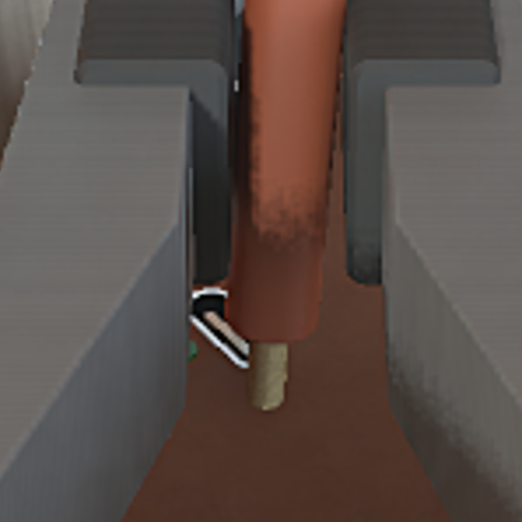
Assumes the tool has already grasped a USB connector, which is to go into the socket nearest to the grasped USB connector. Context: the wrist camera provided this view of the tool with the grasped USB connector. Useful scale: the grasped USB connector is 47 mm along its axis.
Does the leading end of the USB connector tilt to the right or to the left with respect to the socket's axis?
Left
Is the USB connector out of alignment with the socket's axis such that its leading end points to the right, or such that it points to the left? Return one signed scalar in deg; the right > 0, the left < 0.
-3
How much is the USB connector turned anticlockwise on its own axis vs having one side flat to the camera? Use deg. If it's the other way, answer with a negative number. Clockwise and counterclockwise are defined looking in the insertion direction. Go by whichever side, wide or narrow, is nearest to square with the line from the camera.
2
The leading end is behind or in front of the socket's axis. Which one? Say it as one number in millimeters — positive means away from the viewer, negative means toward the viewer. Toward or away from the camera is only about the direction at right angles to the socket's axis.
-5
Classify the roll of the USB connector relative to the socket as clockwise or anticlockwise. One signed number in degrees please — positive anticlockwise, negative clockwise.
-37
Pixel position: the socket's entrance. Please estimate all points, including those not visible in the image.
(234, 328)
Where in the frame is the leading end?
(265, 371)
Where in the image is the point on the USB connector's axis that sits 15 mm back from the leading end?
(278, 197)
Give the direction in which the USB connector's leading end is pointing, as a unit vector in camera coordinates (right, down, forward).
[-0.08, 0.85, 0.52]
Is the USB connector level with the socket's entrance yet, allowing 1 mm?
Yes
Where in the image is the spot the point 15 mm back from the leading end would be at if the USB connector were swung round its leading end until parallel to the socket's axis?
(268, 199)
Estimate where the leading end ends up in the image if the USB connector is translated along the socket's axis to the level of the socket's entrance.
(265, 374)
